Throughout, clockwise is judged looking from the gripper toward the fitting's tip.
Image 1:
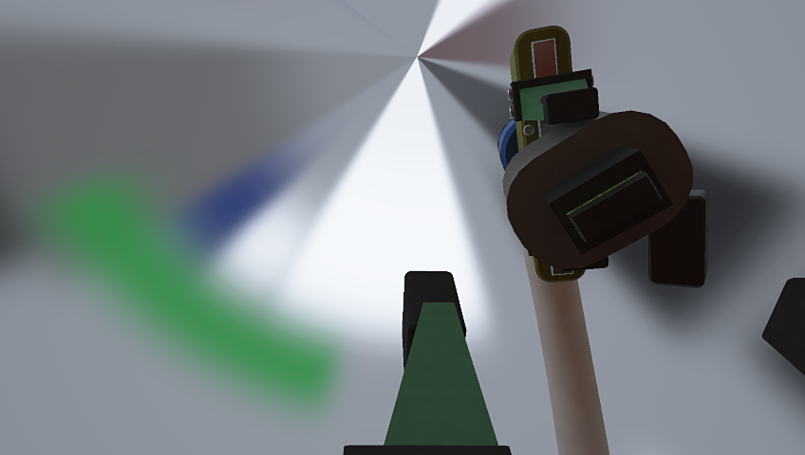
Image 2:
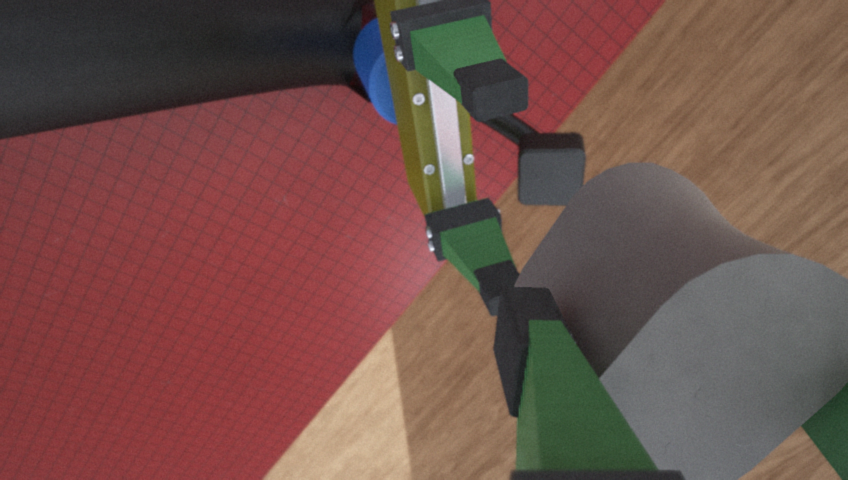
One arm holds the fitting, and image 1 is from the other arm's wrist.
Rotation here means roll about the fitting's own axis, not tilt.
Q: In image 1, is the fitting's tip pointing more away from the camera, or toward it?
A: Toward
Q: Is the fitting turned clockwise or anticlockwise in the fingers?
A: Clockwise
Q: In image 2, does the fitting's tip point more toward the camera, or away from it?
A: Away
